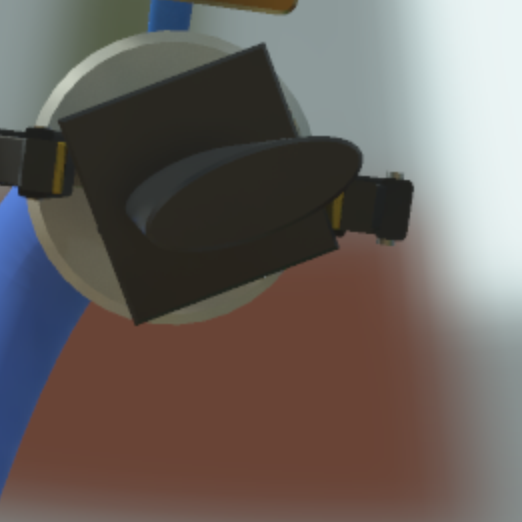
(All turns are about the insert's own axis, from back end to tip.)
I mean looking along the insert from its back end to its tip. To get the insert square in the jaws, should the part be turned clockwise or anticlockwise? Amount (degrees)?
Anticlockwise, 28 degrees

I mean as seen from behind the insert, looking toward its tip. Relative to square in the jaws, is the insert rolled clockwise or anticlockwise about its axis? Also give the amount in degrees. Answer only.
Clockwise, 28 degrees
